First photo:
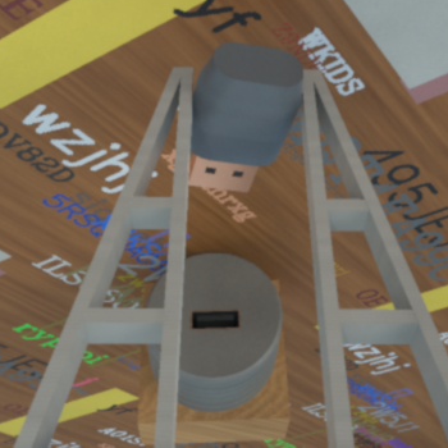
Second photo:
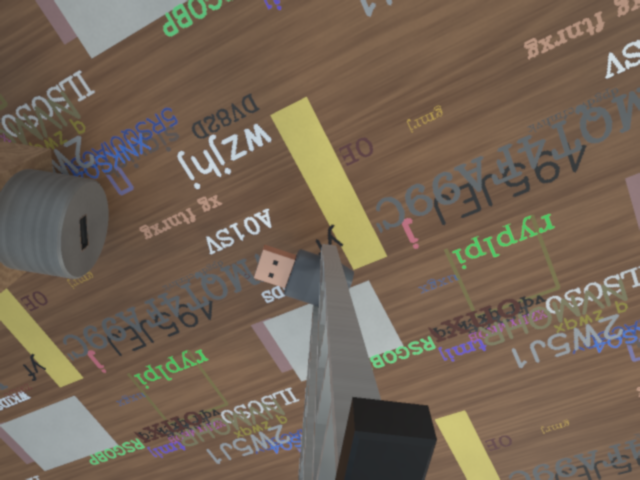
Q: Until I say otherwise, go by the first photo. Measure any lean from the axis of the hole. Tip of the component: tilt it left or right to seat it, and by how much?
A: Right by 10.9°

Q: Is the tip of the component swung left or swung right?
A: It's swung left.

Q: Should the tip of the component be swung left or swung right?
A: It should be swung right.
